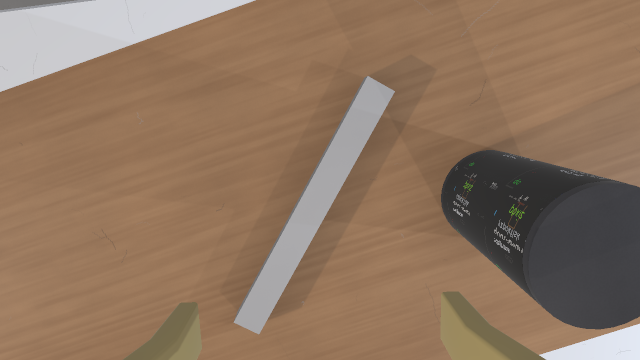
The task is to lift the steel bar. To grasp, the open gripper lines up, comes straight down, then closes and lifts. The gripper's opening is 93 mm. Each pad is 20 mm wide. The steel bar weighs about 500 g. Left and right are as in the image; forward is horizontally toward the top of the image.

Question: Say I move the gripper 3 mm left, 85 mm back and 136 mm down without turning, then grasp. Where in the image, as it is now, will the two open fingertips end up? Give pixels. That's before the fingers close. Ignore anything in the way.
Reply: (250, 333) and (374, 328)

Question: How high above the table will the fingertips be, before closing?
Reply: 4 mm

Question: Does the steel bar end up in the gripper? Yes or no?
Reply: No
